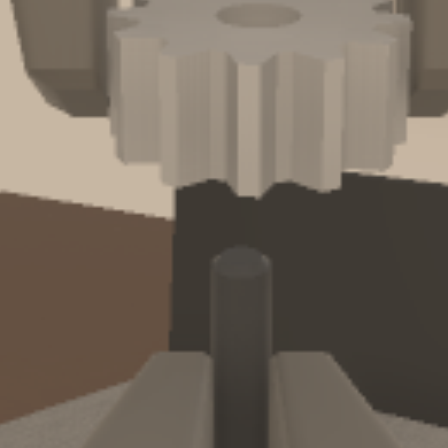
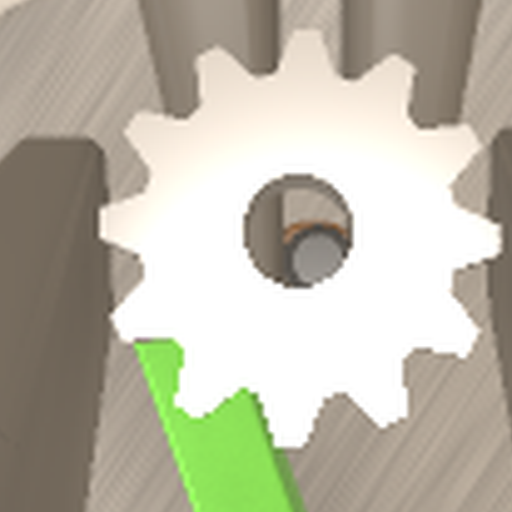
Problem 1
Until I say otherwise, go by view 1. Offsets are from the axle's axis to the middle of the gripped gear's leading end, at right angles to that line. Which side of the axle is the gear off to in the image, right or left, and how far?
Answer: Right, 1 mm
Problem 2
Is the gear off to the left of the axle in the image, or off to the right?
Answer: It's off to the right.
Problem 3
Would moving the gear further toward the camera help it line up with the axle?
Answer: No
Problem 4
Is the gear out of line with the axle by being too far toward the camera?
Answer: Yes
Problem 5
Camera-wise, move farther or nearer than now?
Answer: Farther
